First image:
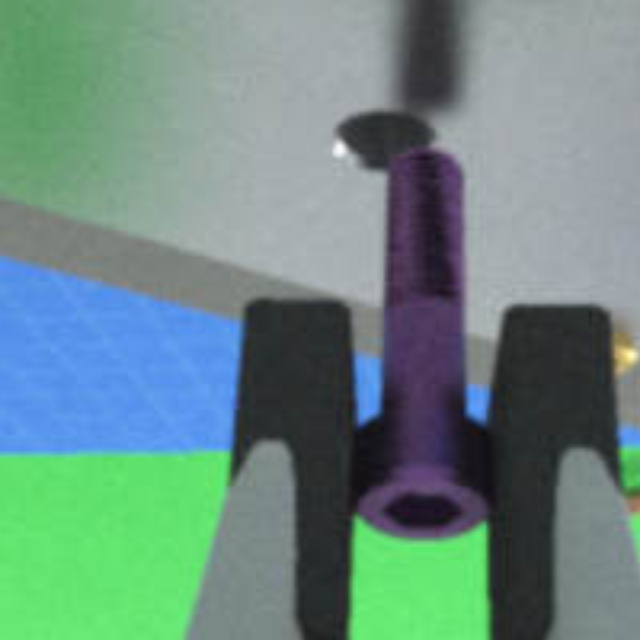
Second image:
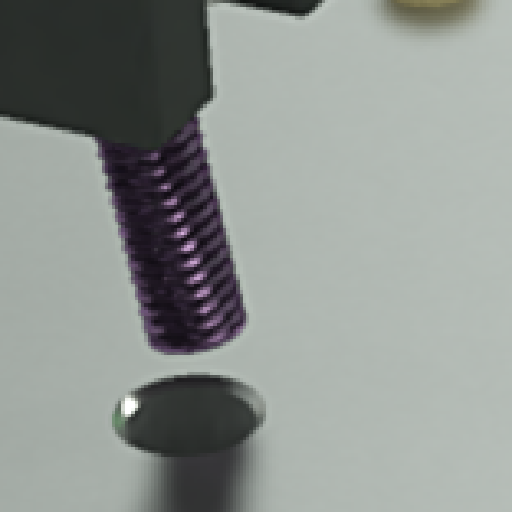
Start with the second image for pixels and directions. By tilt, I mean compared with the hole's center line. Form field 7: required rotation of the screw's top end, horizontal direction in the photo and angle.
Right, 8°
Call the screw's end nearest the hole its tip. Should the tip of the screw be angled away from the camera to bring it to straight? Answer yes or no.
yes
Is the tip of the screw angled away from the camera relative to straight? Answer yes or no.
no
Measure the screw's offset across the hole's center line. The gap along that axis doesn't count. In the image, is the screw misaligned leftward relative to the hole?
No
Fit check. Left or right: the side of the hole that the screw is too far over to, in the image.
Right
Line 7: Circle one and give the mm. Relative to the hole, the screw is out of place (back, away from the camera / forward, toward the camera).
Back, away from the camera, 3.2 mm
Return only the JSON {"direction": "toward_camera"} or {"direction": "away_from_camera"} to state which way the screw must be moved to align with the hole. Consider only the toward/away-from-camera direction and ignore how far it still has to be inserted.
{"direction": "toward_camera"}
